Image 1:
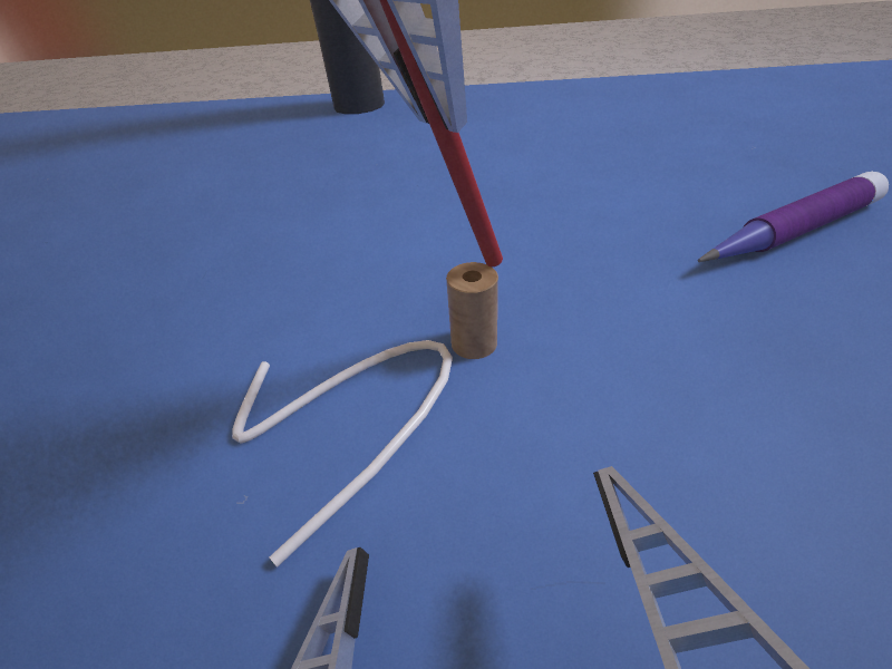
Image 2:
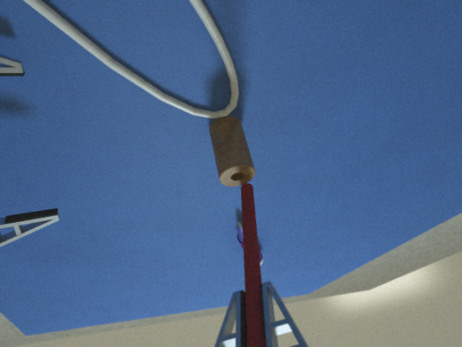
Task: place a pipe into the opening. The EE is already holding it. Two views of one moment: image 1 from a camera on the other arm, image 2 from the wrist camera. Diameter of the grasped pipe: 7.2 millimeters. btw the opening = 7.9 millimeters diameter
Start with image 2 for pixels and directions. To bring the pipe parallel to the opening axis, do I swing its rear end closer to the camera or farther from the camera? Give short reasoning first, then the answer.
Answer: If it were straight, the pipe would be seen about 60° from end-on
It's seen about 40° from end-on
Its rear end leans 60 - 40 = 20° closer to the camera, so its tip points farther from the camera
Answer: Farther
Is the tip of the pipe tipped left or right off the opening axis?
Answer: Right
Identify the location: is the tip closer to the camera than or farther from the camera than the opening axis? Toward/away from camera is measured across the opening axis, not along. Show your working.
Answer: Image 2: tip at [246, 187], opening at [237, 176]
Image 1: tip at [494, 259], opening at [472, 276]
Let g be the gap along the axis, d the offset away from image 2's camera, and s the offset to the right in image 2
s ≈ 3.6 mm
In image 2 it looks 7.7 mm out along the axis: 0.85 g + 0.53 d - 0.01 s = 7.7
In image 1 it looks 9.2 mm across the axis (right is positive): 0.89 d - 0.45 s = 9.2
Solving: g = 1.5 mm, d = 12.2 mm
Answer: Farther
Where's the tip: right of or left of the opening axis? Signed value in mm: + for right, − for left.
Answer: 3.6
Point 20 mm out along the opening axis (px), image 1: [470, 231]
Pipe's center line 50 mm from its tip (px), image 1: [457, 162]
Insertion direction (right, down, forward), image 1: [0.07, 0.73, 0.68]
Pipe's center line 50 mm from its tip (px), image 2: [251, 258]
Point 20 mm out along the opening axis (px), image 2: [245, 208]
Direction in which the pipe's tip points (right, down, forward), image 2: [-0.01, -0.61, 0.79]
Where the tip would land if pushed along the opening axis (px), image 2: [246, 185]
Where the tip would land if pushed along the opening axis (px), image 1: [494, 263]
